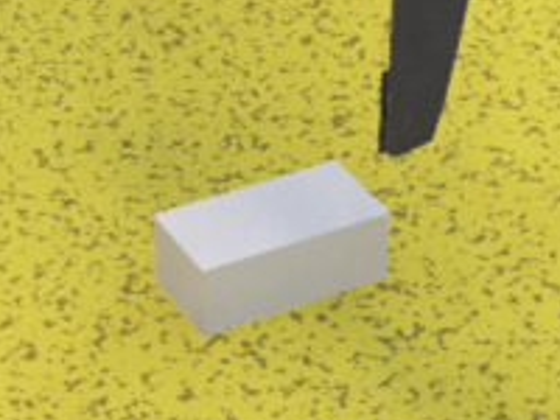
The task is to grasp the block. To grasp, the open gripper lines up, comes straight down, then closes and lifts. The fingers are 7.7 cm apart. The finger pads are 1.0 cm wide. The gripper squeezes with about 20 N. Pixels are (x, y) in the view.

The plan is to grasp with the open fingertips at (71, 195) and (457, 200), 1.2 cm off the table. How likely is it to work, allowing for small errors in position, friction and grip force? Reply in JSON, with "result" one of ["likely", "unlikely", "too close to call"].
{"result": "unlikely"}
